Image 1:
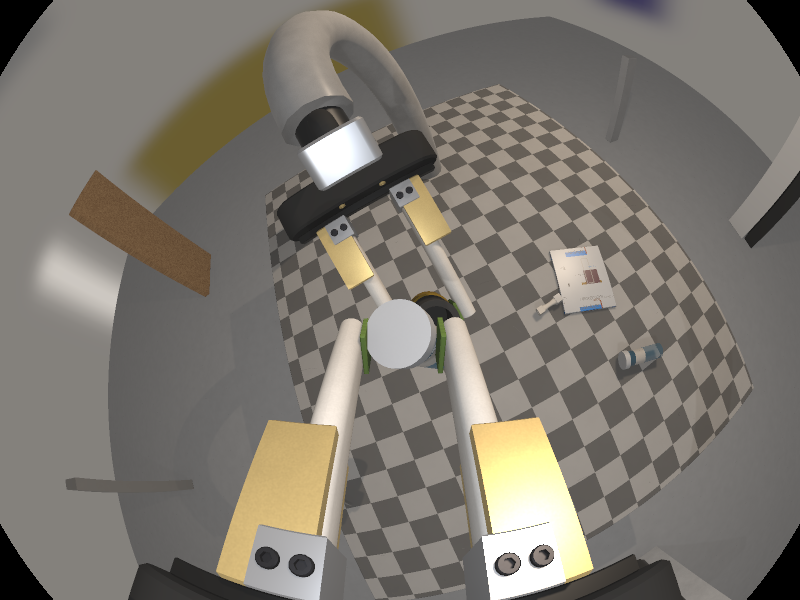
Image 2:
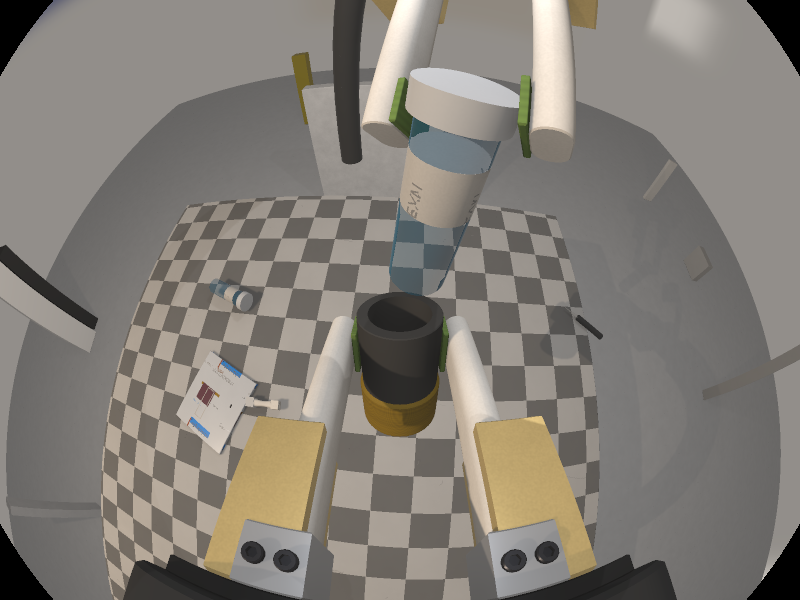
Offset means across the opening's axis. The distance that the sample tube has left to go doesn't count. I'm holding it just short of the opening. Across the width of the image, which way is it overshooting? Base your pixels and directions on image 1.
To the right.
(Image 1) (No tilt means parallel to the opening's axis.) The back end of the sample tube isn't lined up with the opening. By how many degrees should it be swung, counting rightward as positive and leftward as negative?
+20°
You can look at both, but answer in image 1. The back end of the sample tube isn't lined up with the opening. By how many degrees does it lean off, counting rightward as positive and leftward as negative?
-20°
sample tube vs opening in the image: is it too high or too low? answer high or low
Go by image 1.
low
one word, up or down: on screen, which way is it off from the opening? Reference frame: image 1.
down
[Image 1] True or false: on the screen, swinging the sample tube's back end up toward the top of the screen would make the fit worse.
True
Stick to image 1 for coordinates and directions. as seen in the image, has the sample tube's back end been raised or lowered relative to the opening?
it's been raised.
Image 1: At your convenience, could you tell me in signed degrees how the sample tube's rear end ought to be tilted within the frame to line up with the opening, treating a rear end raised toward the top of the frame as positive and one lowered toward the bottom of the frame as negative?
-21°
